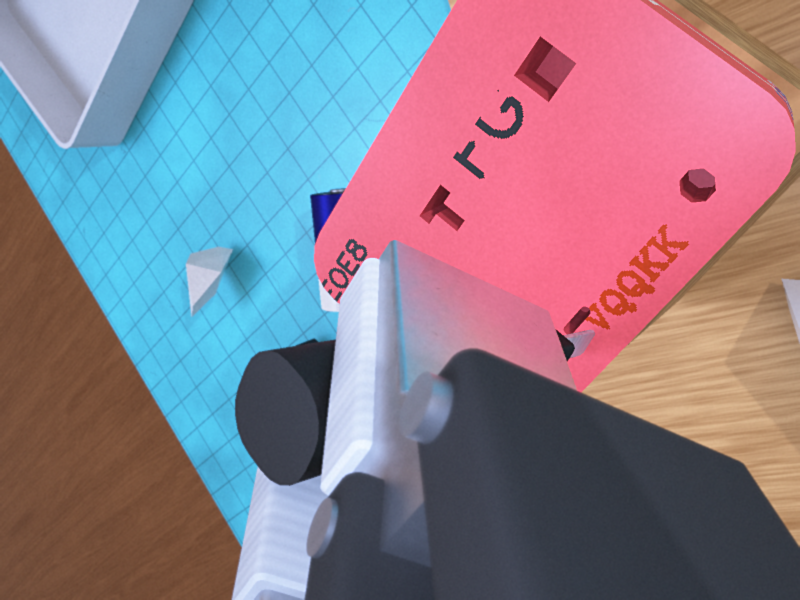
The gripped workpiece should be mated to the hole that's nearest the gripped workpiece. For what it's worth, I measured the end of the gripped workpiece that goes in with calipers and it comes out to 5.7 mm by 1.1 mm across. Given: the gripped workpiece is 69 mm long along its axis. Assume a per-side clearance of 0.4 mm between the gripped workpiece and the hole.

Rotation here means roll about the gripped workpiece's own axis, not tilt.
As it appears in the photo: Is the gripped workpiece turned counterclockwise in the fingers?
Yes

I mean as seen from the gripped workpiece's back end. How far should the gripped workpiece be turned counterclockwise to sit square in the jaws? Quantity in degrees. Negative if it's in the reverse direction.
-9

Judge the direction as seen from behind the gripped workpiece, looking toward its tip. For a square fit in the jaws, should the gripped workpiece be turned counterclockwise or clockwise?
Clockwise
